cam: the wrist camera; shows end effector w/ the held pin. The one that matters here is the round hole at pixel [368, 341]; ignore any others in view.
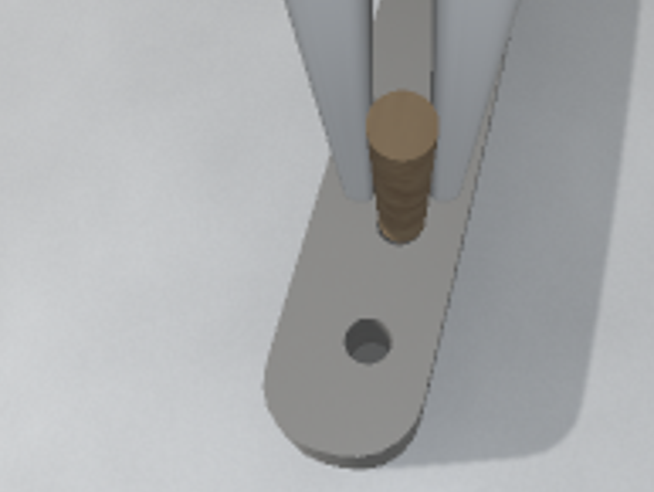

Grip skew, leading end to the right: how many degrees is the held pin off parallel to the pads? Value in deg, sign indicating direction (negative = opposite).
0
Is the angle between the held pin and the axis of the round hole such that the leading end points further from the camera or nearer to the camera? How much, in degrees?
13 deg further
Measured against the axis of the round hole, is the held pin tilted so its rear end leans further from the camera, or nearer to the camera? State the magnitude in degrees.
13 deg nearer
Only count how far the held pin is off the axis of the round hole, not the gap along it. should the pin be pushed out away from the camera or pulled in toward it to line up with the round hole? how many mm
pulled in toward the camera, 6.8 mm
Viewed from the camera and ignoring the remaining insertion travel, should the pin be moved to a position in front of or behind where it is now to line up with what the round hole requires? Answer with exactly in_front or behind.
in_front
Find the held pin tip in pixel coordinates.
(402, 219)
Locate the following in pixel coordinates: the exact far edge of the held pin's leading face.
(400, 196)
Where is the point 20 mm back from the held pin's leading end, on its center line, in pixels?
(402, 175)
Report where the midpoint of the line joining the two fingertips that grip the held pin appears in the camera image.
(402, 188)
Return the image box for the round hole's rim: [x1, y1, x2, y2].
[344, 318, 392, 364]
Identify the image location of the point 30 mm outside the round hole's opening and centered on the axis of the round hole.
(357, 261)
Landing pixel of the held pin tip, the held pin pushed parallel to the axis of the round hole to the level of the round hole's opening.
(402, 291)
